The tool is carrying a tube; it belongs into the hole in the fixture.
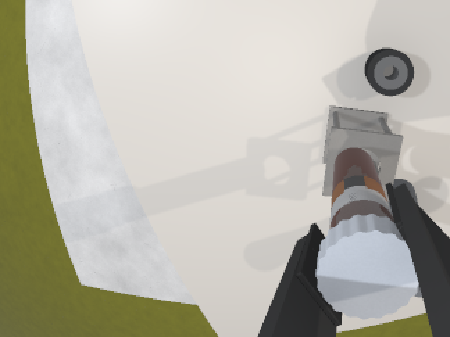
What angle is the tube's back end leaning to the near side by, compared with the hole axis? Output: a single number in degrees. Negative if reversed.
9
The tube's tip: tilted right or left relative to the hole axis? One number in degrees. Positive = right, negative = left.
1
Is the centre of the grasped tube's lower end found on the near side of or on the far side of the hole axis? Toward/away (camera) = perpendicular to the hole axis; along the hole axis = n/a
Near side
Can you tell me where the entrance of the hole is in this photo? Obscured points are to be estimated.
(360, 167)
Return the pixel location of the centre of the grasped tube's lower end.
(353, 166)
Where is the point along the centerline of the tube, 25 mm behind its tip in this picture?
(355, 176)
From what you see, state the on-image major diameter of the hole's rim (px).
40 px
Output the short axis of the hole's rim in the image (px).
36 px
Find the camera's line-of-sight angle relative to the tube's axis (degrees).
15°
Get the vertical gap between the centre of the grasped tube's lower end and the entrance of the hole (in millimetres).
11.7 mm
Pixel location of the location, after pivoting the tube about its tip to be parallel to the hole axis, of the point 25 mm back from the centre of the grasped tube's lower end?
(357, 182)
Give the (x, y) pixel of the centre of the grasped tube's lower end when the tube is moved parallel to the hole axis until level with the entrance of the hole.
(352, 159)
